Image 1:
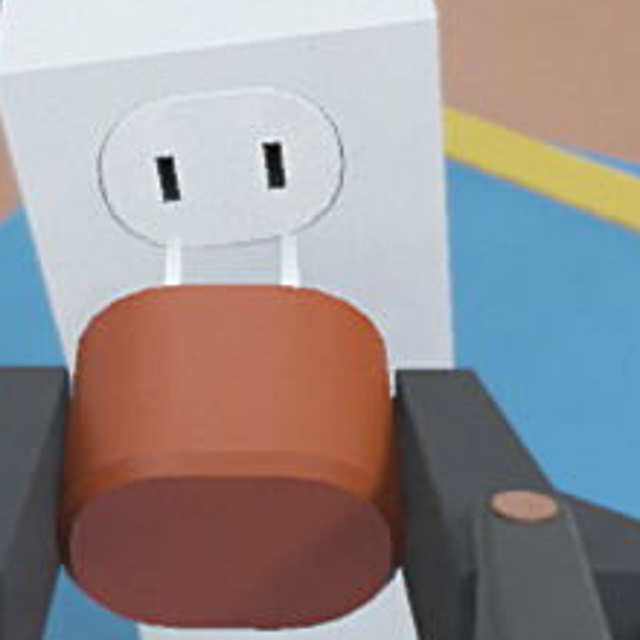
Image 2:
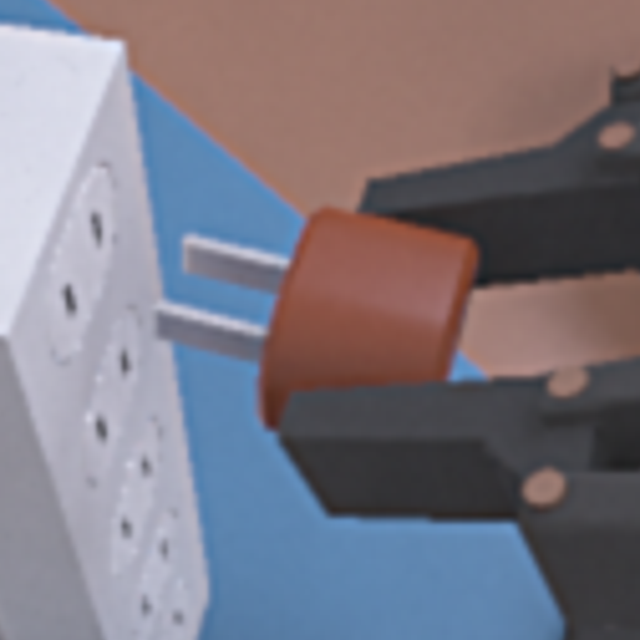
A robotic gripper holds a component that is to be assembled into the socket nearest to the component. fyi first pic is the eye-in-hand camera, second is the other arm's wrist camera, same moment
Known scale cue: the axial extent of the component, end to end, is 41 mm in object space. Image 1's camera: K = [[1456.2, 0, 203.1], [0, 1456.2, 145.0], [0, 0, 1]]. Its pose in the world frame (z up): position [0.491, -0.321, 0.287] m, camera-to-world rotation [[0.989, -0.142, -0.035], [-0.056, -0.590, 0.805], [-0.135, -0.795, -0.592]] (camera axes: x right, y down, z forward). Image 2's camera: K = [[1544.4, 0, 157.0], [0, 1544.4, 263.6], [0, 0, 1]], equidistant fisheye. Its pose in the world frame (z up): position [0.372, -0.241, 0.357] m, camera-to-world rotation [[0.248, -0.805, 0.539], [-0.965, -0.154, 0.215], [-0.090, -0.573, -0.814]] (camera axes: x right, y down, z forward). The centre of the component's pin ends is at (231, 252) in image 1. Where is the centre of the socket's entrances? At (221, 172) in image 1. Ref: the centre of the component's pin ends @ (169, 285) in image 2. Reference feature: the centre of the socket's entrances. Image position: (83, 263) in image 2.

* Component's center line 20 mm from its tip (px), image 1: (231, 386)
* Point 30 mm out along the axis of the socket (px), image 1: (232, 351)
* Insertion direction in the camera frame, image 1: [-0.03, -0.59, 0.80]
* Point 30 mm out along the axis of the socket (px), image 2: (292, 302)
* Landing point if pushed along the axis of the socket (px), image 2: (86, 269)
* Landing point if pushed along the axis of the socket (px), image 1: (227, 186)
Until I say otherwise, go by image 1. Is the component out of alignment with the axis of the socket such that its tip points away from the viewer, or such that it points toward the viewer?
Toward
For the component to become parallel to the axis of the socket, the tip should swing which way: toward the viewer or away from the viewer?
Away
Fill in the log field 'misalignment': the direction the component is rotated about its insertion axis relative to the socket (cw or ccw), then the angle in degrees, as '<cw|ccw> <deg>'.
cw 7
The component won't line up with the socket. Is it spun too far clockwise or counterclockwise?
It's spun 7° too far clockwise.
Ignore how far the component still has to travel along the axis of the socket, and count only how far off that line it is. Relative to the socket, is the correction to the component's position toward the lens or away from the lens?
Toward the lens
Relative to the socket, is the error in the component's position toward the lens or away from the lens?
Away from the lens
